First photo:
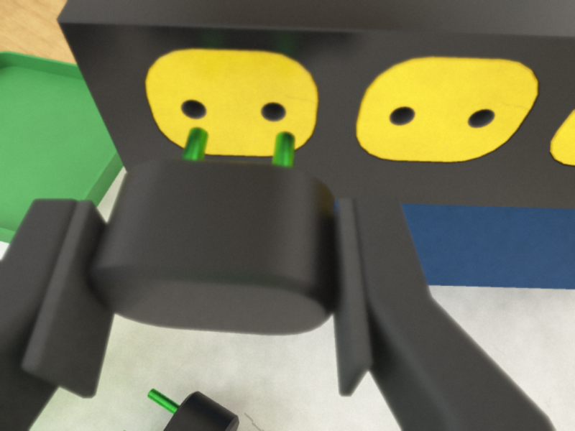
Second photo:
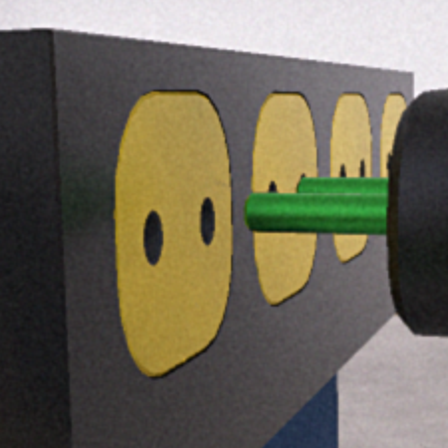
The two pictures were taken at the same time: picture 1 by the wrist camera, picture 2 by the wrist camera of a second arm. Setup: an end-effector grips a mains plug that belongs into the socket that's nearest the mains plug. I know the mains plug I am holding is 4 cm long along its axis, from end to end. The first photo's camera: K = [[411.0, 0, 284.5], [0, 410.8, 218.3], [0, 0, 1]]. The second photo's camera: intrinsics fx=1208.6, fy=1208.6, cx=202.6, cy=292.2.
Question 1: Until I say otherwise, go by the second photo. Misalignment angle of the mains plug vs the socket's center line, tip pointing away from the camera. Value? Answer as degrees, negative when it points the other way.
2.8
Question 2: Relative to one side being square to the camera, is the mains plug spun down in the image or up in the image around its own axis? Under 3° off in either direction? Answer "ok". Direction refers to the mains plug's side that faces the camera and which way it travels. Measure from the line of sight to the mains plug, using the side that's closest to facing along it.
Down
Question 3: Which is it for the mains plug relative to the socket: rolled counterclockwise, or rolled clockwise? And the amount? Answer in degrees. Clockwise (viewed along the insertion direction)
Counterclockwise, 1.5°
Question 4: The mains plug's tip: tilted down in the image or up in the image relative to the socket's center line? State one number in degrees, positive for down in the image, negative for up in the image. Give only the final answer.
-1.0
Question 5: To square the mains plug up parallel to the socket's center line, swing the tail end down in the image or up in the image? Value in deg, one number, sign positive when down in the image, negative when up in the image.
-1.0
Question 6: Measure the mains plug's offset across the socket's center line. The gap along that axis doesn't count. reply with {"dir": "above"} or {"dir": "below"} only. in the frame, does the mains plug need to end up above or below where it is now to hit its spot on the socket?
{"dir": "below"}
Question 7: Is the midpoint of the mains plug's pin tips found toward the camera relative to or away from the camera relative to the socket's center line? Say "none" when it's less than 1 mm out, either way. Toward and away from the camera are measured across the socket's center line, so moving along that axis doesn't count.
Away
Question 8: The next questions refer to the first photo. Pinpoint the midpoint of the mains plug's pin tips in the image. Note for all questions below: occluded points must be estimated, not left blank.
x=242, y=134
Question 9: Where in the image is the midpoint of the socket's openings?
x=233, y=110
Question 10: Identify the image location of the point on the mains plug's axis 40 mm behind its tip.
x=211, y=309
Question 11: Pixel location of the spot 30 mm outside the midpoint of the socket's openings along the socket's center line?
x=220, y=214
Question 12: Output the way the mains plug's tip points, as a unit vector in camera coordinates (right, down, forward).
[0.07, -0.84, 0.54]
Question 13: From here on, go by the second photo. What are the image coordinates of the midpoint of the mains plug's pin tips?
x=275, y=202
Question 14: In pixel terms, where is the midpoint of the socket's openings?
x=182, y=229
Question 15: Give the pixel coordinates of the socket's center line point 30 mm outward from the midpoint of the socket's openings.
x=440, y=230
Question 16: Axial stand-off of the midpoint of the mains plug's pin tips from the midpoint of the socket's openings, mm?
10.6 mm
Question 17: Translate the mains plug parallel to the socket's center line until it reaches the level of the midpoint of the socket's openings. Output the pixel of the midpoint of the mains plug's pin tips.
x=190, y=203
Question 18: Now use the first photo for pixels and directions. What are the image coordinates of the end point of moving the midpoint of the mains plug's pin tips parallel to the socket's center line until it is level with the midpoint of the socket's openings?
x=245, y=102
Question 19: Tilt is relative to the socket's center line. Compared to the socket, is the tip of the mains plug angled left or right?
Right.
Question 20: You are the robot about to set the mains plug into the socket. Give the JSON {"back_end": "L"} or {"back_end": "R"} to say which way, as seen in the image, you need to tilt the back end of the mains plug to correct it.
{"back_end": "R"}
